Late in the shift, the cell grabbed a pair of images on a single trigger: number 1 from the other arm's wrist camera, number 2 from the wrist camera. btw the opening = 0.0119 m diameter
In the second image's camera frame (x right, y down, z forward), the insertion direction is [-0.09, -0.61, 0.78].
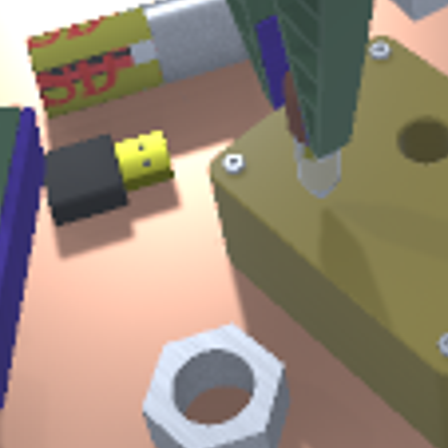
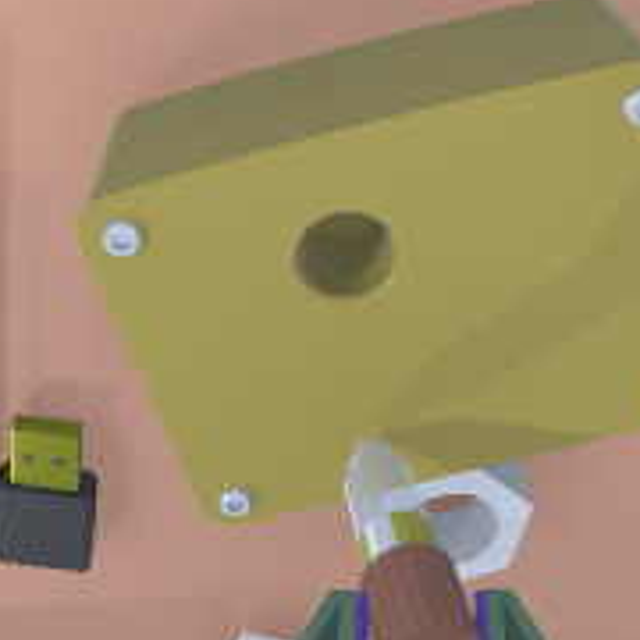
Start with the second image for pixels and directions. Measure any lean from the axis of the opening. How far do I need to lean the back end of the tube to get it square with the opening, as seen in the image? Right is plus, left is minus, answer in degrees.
-6°
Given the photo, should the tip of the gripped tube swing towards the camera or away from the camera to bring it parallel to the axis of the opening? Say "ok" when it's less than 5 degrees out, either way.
ok
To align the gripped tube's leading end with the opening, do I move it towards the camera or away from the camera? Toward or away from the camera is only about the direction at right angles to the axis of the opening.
Towards
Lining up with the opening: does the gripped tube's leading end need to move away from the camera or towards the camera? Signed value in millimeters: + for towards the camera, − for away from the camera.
26.8
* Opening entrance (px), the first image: [426, 139]
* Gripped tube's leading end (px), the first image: [321, 194]
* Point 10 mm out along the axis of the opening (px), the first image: [424, 108]
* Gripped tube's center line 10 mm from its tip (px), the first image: [319, 167]
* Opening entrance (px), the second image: [348, 258]
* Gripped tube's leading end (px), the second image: [366, 441]
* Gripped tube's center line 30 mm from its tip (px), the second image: [415, 604]
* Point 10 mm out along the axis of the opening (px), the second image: [353, 301]
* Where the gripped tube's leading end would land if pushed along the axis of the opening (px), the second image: [365, 431]
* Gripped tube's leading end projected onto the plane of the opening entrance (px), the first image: [322, 201]
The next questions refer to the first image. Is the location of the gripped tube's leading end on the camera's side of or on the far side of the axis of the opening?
Camera's side
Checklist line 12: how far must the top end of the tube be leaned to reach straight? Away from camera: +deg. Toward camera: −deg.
6°
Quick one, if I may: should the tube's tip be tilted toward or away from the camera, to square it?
Toward
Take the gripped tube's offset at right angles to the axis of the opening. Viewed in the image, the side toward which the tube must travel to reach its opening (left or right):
Right
